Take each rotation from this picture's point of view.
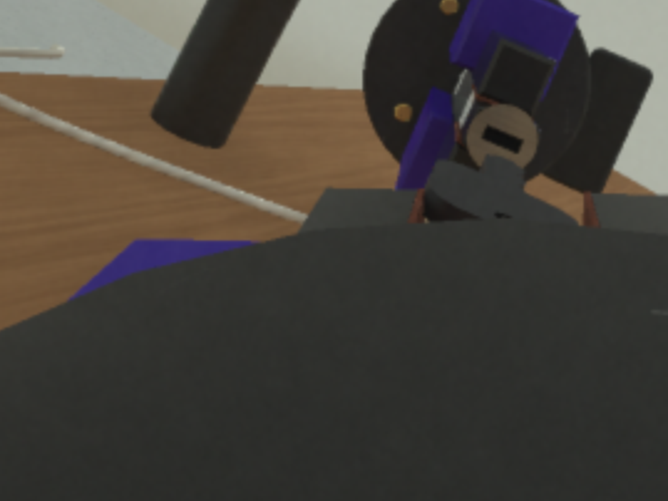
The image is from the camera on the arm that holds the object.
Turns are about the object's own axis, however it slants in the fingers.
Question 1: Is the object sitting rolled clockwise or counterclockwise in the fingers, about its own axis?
clockwise
